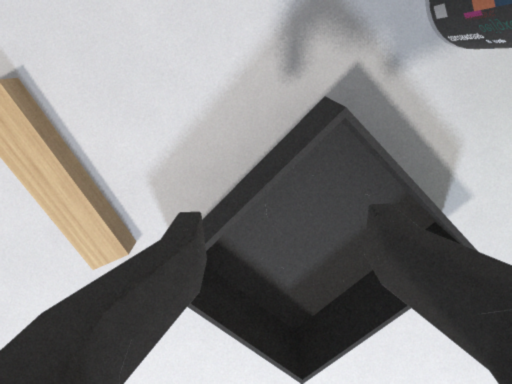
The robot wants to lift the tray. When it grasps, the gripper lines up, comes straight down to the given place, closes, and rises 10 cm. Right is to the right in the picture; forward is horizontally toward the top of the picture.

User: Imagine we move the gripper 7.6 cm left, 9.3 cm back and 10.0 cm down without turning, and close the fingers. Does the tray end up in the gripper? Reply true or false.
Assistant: true

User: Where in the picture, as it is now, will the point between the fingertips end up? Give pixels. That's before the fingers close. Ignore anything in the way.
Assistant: (166, 274)

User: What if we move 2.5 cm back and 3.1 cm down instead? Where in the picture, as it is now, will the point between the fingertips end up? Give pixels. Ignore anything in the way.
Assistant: (276, 246)

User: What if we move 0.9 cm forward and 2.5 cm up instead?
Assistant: (296, 252)

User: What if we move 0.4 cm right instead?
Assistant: (295, 233)

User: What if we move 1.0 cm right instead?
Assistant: (313, 233)

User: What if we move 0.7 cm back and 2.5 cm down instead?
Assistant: (278, 218)

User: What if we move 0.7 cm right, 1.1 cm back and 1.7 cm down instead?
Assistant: (295, 237)

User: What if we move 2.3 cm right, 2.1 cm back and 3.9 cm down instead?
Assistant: (321, 231)

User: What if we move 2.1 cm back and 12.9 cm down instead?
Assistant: (266, 170)
